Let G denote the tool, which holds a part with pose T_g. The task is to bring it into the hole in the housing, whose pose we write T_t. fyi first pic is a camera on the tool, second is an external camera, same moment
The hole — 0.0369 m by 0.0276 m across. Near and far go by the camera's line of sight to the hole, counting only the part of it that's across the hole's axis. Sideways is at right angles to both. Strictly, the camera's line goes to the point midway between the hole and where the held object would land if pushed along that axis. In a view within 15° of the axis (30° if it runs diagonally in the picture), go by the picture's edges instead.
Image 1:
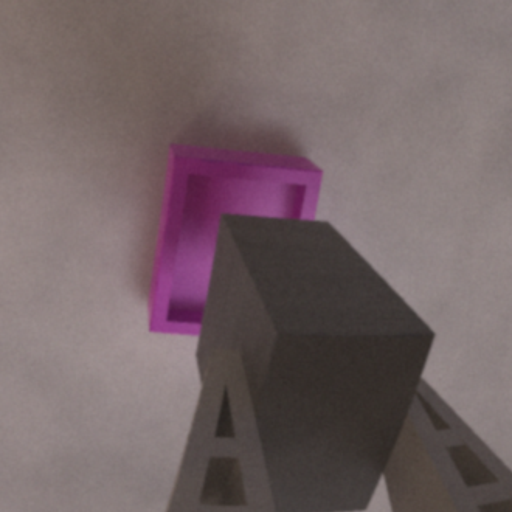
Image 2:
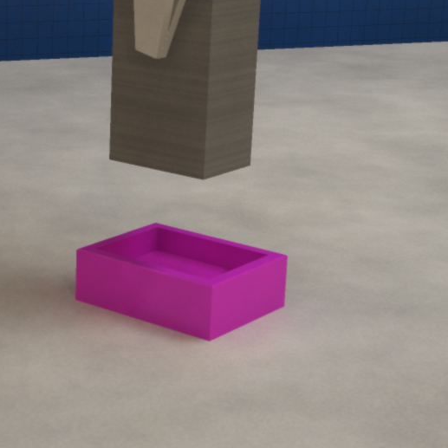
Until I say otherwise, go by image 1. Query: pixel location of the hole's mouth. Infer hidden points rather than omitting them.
[235, 256]
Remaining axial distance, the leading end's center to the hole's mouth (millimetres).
23.9 mm
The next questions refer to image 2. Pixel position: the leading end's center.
[179, 162]
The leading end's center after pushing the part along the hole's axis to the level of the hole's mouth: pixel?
[175, 249]
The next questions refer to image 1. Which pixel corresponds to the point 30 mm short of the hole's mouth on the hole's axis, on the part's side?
[262, 316]
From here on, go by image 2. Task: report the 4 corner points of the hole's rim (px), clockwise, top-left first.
[95, 248], [157, 227], [268, 254], [208, 279]
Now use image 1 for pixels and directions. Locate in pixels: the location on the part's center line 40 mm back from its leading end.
[319, 414]
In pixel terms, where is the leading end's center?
[261, 290]
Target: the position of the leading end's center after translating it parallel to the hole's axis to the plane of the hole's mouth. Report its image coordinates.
[240, 246]
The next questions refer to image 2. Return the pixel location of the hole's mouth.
[181, 251]
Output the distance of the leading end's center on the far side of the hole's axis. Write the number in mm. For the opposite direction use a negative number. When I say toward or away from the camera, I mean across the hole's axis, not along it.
1.9
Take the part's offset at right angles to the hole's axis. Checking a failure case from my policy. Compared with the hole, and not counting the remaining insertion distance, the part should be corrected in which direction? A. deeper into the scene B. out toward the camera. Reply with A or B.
B
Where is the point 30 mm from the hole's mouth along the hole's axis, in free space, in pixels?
[186, 141]
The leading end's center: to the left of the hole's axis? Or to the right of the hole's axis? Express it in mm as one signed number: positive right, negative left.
-1.6
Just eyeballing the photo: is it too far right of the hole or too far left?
It's too far left.
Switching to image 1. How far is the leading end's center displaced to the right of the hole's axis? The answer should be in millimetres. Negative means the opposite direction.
1.8
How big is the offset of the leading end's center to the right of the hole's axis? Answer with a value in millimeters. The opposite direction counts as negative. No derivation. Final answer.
1.8
